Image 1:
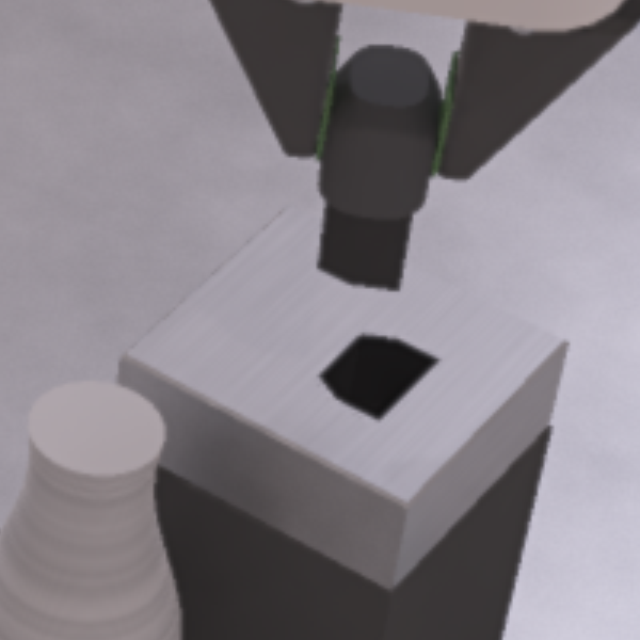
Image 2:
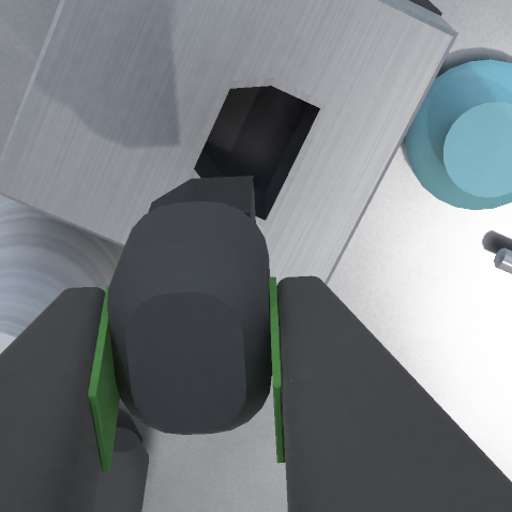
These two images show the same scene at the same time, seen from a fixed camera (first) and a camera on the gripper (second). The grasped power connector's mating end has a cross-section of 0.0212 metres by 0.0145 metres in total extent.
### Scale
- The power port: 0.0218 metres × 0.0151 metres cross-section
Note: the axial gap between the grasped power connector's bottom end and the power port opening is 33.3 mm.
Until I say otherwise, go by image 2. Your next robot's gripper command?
Roll the grasped power connector 28 deg clockwise, as seen from its tail end. Move the grasped power connector 5.8 mm right and 6.7 mm toward the camera. Then slide it straight in.
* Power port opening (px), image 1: [374, 372]
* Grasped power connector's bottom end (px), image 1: [361, 248]
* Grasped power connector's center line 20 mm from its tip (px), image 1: [375, 159]
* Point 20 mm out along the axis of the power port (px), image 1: [390, 290]
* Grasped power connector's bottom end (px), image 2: [206, 248]
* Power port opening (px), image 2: [252, 147]
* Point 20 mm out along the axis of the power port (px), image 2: [251, 181]
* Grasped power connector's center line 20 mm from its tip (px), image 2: [197, 301]
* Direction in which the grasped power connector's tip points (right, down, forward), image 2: [0.01, -0.38, 0.93]
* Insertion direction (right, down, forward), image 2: [0.00, -0.38, 0.92]
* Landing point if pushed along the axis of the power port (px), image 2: [215, 182]
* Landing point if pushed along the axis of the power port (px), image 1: [336, 388]

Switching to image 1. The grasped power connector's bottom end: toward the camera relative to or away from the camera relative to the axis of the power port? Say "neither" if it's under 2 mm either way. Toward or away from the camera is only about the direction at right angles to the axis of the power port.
Toward

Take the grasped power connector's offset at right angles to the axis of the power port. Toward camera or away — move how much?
6.1 mm away from the camera.
